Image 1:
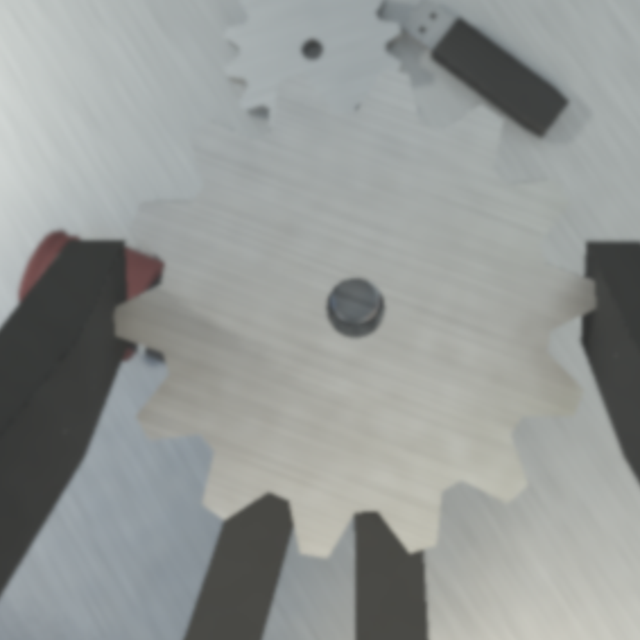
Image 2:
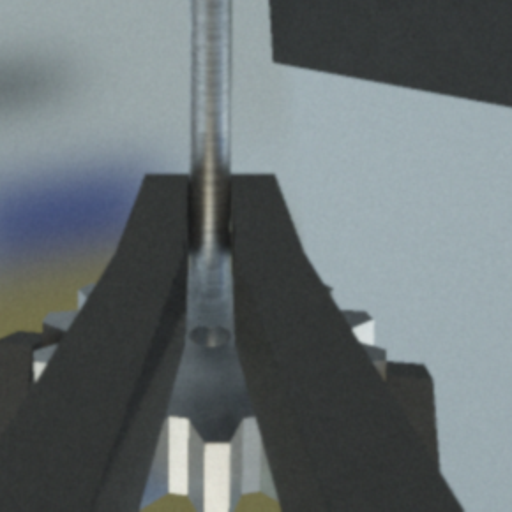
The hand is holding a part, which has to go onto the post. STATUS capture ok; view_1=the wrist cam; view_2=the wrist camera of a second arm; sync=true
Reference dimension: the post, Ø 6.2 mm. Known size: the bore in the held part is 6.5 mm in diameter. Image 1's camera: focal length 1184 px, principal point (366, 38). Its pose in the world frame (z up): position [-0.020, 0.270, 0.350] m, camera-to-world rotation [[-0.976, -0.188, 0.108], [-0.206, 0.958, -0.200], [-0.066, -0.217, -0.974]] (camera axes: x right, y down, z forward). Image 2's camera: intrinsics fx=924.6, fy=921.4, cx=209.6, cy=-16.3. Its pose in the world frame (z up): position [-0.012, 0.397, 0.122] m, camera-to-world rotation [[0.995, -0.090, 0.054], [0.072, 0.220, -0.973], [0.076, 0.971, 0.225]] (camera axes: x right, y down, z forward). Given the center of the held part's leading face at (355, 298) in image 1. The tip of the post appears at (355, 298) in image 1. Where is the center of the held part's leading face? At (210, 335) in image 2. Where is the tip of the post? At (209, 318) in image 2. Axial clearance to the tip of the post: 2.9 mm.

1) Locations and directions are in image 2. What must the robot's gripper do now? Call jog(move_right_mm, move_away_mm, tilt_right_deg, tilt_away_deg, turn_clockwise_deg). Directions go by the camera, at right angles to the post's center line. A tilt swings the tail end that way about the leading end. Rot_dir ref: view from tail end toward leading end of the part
jog(0.0, -0.1, 1, 5, 0)
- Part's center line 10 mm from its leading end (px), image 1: (355, 307)
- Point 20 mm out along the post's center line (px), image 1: (355, 302)
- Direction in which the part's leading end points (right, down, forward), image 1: [-0.01, 0.12, 0.99]
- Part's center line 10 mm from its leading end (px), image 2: (209, 396)
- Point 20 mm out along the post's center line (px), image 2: (209, 433)
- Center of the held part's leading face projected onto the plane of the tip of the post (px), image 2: (210, 318)
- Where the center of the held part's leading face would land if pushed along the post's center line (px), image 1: (355, 297)
